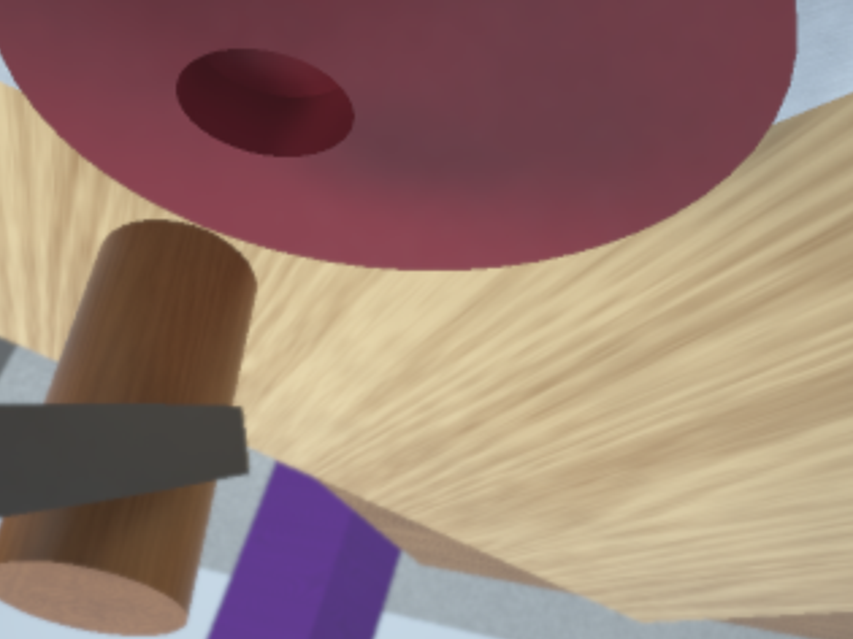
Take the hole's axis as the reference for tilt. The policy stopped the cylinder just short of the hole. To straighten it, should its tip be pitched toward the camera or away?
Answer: Its tip should be pitched toward the camera.
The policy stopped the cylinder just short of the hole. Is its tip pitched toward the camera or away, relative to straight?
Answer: Its tip is pitched away from the camera.
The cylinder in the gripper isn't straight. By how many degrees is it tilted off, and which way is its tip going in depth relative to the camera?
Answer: 17°, tip away from the camera
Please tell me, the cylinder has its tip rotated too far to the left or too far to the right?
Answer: Too far to the right.
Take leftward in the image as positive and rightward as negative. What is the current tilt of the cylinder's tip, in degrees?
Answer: -3°
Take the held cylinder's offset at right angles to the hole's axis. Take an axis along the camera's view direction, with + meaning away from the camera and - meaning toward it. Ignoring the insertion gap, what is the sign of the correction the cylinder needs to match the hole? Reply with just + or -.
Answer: -
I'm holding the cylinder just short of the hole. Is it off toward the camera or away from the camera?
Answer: It's off away from the camera.
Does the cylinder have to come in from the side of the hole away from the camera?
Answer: Yes
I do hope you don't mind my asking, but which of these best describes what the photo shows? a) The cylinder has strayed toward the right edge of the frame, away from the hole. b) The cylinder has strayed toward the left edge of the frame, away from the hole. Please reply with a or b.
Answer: b
